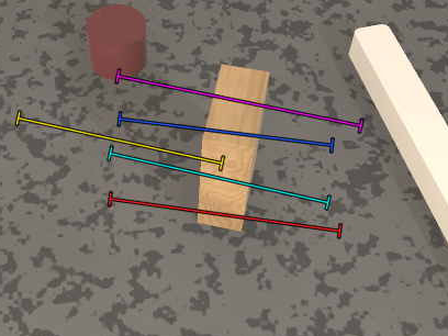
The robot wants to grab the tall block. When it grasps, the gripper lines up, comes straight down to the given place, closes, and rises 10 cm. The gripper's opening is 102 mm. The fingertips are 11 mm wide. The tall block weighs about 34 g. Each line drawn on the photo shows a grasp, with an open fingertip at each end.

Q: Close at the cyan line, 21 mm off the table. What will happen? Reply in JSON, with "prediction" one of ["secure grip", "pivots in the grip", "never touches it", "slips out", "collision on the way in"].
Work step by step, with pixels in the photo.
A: Open fingertips: (110, 153) and (327, 202)
Way in: clear.
The fingers overlap it by 44 mm from their tips.
Width at the pads: 21 mm
Once gripped, the pads press on it head-on.
Weight: about 34 g
Center of mass: (231, 150), 8 mm horizontally from the middle of where it's gripped
The pads can hold that.
Answer: {"prediction": "secure grip"}
